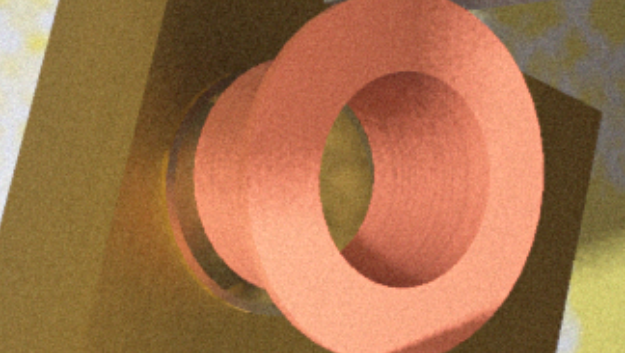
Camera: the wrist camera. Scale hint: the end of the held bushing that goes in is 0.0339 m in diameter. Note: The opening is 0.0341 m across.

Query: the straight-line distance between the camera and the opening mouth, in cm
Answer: 14.8 cm
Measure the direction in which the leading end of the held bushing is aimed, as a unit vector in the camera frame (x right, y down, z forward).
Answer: [-0.53, -0.10, 0.85]
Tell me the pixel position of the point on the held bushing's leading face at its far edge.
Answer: (393, 168)
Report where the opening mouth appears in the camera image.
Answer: (279, 191)
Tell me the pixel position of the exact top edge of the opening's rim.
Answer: (268, 74)
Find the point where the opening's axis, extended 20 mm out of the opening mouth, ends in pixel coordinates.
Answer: (359, 184)
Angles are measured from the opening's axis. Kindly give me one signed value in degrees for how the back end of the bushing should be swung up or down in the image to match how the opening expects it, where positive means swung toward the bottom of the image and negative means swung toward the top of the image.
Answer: -4°
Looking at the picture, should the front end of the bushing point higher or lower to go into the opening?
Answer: lower
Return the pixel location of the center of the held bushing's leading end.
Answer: (299, 176)
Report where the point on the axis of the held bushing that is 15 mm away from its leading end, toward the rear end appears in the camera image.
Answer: (361, 179)
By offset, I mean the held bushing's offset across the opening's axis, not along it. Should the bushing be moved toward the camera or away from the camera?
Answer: toward the camera
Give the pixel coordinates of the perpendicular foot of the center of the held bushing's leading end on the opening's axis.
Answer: (295, 189)
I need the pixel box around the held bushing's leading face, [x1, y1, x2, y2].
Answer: [194, 57, 392, 293]
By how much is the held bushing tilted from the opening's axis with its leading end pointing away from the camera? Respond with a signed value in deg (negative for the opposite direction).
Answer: 1
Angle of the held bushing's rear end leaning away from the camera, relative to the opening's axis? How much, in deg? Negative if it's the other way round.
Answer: -1
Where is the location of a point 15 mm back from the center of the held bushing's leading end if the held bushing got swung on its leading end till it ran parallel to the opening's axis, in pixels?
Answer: (362, 170)
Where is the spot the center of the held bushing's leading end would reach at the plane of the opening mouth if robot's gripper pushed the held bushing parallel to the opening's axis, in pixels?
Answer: (283, 178)
